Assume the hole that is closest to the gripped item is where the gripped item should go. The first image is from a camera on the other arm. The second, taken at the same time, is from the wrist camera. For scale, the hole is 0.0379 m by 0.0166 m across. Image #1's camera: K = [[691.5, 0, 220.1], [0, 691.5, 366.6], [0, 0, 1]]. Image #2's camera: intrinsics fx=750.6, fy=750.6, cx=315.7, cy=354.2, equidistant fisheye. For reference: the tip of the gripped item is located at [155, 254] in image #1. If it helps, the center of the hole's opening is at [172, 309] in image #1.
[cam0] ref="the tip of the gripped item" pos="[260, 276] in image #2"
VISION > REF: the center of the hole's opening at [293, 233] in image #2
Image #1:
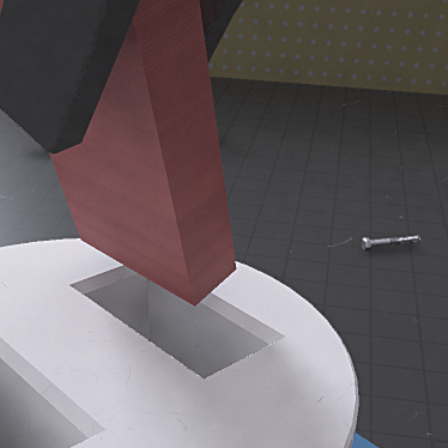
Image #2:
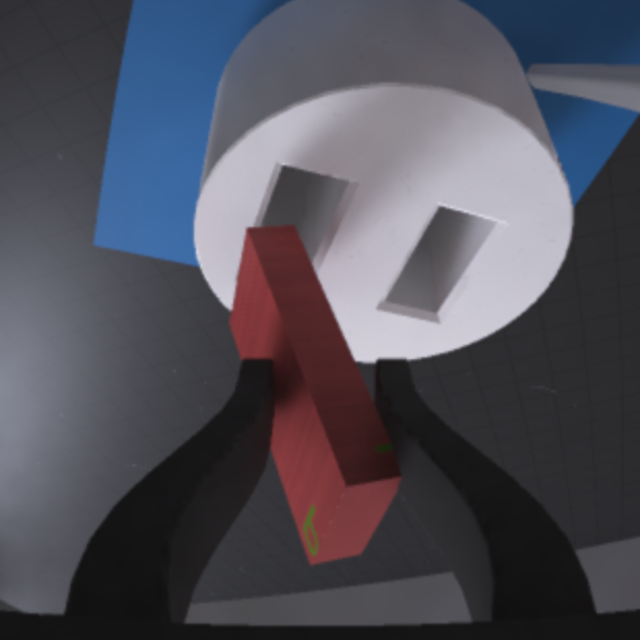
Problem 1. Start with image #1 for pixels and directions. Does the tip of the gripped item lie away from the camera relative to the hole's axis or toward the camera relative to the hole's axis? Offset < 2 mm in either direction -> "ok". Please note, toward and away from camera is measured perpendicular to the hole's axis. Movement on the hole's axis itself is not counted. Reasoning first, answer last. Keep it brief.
Image #1: tip at [155, 254], hole at [172, 309]
Image #2: tip at [260, 276], hole at [293, 233]
Let g be the gap along the axis, d the offset away from image #1's camera, and s the offset to the right in image #1
s ≈ -3.1 mm
In image #1 it looks 11.3 mm out along the axis: 0.85 g + 0.52 d + 0.01 s = 11.3
In image #2 it looks -8.2 mm across the axis (right is positive): -0.8 d - 0.6 s = -8.2
Solving: g = 5.6 mm, d = 12.6 mm
=> Away

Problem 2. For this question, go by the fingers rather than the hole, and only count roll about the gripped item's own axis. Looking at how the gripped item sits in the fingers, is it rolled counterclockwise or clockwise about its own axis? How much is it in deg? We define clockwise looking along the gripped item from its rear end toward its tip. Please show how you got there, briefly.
Across its tip, its midline runs from [134, 271] to [176, 237]
Square in the fingers, that would run from [139, 273] to [171, 235]
So it's rolled about 12° clockwise
=> Clockwise, 12 degrees

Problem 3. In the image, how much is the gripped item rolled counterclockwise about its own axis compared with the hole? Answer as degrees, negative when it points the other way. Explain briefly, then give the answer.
Across its tip, its midline runs from [134, 271] to [176, 237]
Matched to the hole, that would run from [132, 270] to [178, 238]
So it's rolled about 5° counterclockwise
=> 5

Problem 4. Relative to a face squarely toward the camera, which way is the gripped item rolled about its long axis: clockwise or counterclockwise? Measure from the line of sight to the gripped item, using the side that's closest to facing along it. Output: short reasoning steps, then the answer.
Across its tip, its midline runs from [134, 271] to [176, 237]
Square to the camera, that would run from [126, 261] to [184, 247]
So it's rolled about 35° counterclockwise
=> Counterclockwise

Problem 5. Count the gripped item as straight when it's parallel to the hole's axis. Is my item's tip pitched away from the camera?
Yes.

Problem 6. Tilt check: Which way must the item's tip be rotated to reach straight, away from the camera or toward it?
The tip must be rotated 15° toward the camera.

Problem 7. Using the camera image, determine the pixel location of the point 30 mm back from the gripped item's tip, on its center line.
[122, 124]

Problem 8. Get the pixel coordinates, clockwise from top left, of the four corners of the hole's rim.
[82, 285], [146, 261], [271, 335], [204, 369]

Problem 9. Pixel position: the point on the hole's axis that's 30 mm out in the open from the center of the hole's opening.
[170, 159]

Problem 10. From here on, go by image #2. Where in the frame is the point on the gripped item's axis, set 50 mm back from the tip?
[320, 434]

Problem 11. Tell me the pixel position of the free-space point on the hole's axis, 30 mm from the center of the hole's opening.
[290, 324]

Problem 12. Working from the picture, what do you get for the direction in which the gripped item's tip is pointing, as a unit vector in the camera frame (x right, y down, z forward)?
[-0.31, -0.75, 0.58]

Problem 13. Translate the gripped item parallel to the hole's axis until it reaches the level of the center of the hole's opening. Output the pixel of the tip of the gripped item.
[261, 260]

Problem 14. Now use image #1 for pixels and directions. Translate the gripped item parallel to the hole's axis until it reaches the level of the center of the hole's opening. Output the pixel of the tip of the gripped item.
[156, 278]
